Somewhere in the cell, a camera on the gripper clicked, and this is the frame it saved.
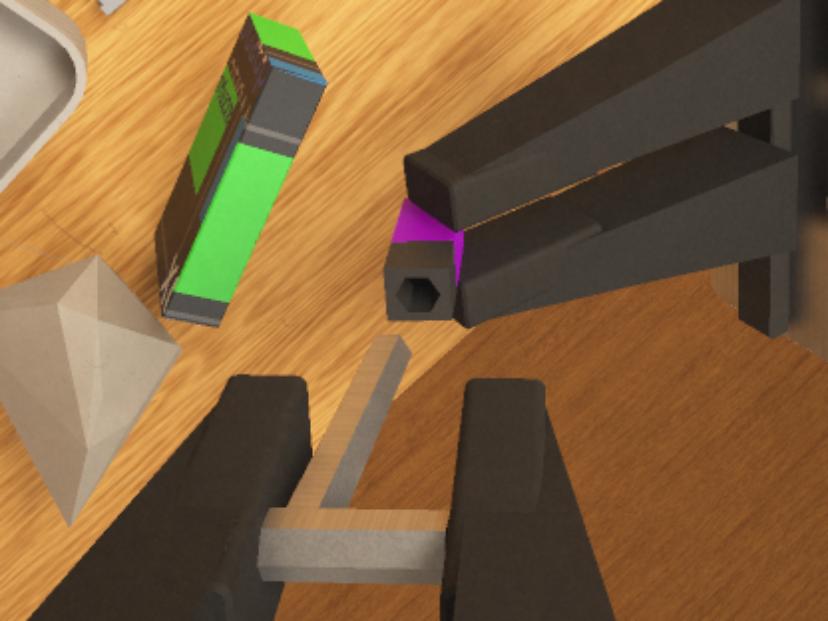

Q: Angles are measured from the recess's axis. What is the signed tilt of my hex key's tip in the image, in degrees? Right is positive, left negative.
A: 5°

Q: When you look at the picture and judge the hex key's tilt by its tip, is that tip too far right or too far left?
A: The tip is too far right.

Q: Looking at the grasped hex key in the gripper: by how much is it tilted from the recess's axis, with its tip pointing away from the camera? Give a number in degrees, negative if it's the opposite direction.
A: 8

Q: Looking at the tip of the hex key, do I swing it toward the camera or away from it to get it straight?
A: Toward

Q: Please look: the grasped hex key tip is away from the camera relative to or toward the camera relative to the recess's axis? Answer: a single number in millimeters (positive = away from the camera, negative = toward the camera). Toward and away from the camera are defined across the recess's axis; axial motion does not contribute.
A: 0
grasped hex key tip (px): (389, 352)
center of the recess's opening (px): (417, 295)
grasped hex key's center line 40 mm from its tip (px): (299, 543)
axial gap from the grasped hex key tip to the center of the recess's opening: 16 mm
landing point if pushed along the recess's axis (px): (405, 290)
